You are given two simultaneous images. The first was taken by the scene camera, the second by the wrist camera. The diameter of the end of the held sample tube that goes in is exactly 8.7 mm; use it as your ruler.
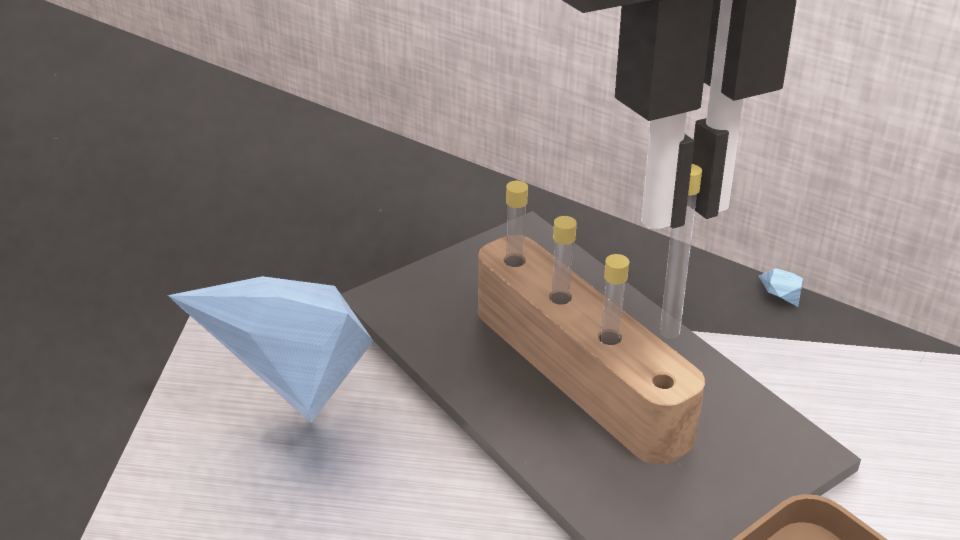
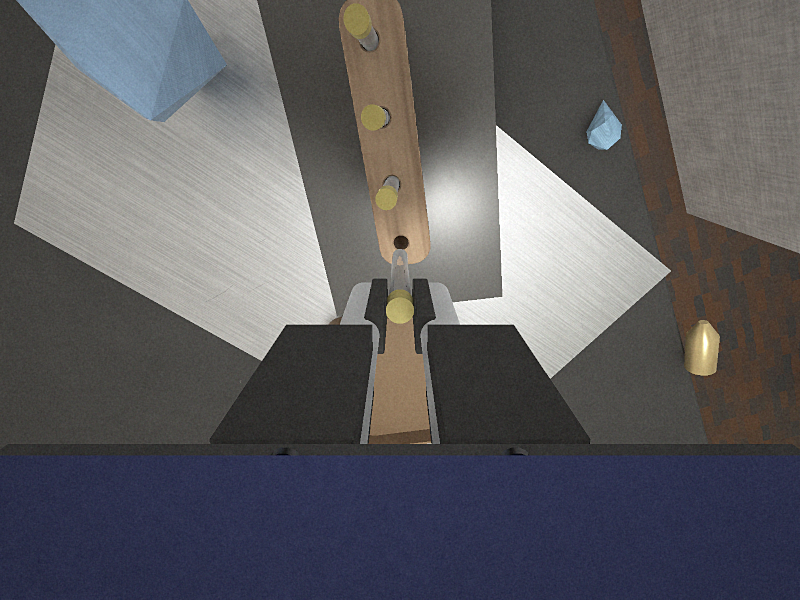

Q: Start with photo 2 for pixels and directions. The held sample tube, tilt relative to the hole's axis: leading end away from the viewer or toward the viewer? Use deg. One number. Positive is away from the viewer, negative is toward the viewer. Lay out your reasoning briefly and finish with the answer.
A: Leading end at [399, 256]
50 mm back along its center line: [399, 284]
If it were straight, that would be at [394, 292]
The difference has a component of 8.9 px toward the viewer
At about 2.04 px/mm, that's 8.9 / 2.04 = 4.4 mm
Its back end leans asin(4.4 / 50) = 5° that way, so its leading end points away from the viewer
Final answer: 5
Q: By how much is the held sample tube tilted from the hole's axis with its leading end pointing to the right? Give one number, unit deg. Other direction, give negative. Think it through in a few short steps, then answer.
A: Leading end at [399, 256]
50 mm back along its center line: [399, 284]
If it were straight, that would be at [394, 292]
The difference has a component of 3.8 px to the right
At about 2.24 px/mm, that's 3.8 / 2.24 = 1.7 mm
Its back end leans asin(1.7 / 50) = 2° that way, so its leading end points to the left
Final answer: -2
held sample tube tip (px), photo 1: [669, 333]
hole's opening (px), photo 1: [663, 380]
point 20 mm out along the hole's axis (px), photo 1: [668, 346]
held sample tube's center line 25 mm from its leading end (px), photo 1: [675, 285]
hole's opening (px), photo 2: [401, 243]
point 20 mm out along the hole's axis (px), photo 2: [399, 253]
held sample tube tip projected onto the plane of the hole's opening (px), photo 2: [401, 241]
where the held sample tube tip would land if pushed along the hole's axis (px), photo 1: [663, 378]
